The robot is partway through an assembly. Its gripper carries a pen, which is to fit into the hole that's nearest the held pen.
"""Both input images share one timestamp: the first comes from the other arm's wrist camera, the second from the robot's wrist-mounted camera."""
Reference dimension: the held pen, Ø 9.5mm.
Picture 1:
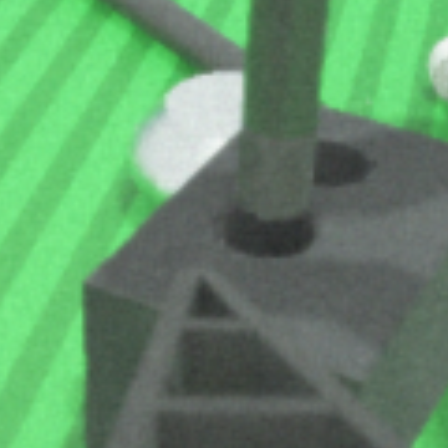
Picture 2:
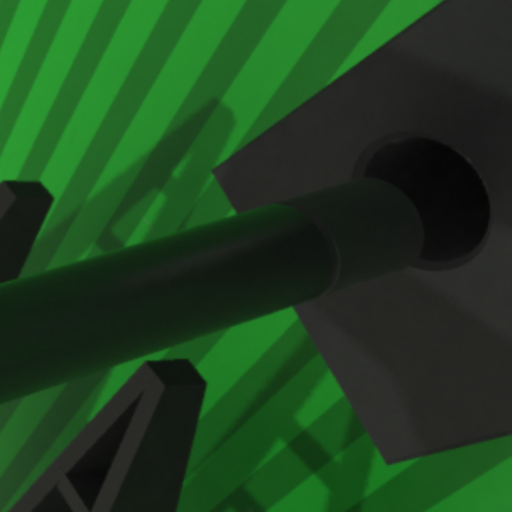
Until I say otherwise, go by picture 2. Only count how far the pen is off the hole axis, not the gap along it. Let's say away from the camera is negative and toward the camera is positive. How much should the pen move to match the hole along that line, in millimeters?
+0.7 mm

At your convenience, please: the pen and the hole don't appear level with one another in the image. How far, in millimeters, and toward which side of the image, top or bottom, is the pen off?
Toward the bottom, 1.0 mm

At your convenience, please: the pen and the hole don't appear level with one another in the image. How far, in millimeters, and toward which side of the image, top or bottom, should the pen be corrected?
Toward the top, 1.0 mm

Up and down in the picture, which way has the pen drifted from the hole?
Down
